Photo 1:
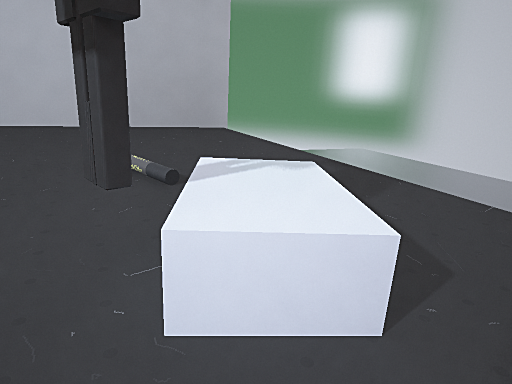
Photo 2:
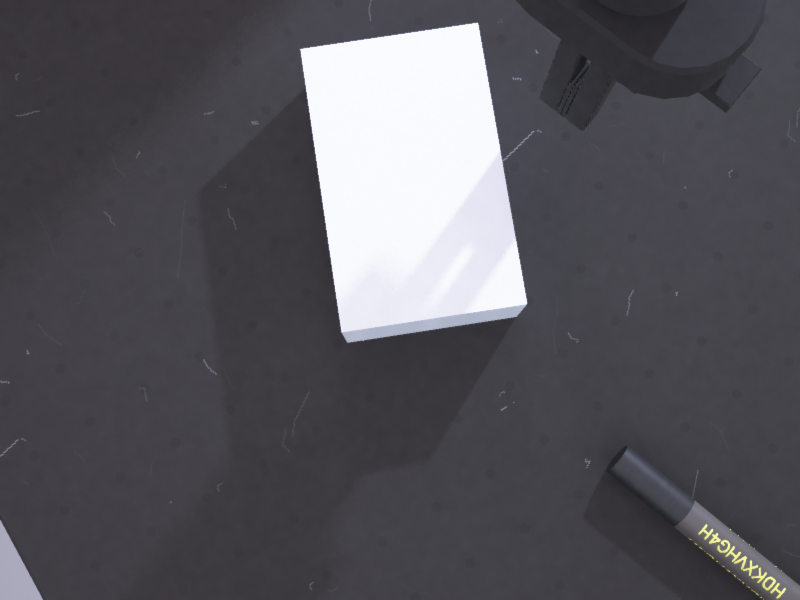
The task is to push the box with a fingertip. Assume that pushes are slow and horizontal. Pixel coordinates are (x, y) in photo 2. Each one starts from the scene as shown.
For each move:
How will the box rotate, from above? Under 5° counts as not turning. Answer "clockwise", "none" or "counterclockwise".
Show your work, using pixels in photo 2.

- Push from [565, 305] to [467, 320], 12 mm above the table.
Center of mass: [411, 186]
Looking along the push, its line passes 68 mm left of the center of mass.
Pushing on the left turns it clockwise.
Answer: clockwise

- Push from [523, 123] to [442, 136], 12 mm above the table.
Center of mass: [411, 186]
Looking along the push, its line passes 26 mm right of the center of mass.
Pushing on the right turns it counterclockwise.
Answer: counterclockwise
